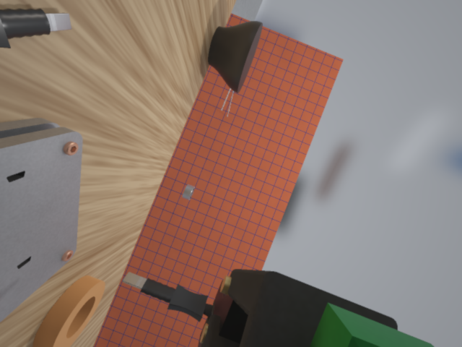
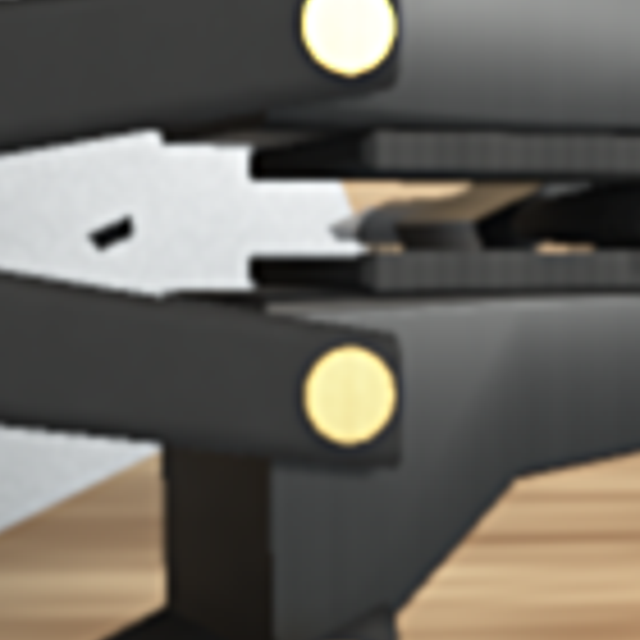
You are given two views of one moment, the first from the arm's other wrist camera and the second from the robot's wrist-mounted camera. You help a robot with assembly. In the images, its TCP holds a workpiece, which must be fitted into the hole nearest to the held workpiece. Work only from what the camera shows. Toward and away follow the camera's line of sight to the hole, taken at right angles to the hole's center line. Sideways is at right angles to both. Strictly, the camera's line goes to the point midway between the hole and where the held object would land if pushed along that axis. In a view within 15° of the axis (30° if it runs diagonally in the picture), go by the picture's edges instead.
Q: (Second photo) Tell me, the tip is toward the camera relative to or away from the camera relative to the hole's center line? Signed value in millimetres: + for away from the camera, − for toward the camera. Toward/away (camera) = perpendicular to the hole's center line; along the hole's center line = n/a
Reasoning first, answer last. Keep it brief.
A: The second photo: tip at (352, 225), hole at (112, 234)
The first photo: tip at (125, 277), hole at (24, 262)
Let g be the gap along the axis, d the offset away from the second photo's camera, and s the offset downward in the second photo
s ≈ 0.1 mm
In the second photo it looks 18.8 mm out along the axis: 0.26 g + 0.97 d = 18.8
In the first photo it looks 30.3 mm out along the axis: 0.86 g + 0.39 d + 0.33 s = 30.3
Solving: g = 30.1 mm, d = 11.3 mm
Answer: 11.3
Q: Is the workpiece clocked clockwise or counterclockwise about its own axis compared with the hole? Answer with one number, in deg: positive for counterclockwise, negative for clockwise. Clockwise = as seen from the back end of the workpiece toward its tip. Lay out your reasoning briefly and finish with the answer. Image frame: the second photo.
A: Across its tip, its midline runs from (348, 215) to (356, 235)
Matched to the hole, that would run from (348, 215) to (356, 235)
So it's rolled about 0°
Answer: 0
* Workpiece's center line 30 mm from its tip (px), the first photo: (196, 305)
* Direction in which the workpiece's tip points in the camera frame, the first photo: [-0.93, -0.37, -0.01]
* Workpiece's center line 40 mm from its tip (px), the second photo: (586, 217)
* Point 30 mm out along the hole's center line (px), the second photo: (213, 229)
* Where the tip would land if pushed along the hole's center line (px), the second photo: (233, 230)
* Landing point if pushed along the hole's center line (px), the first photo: (53, 249)
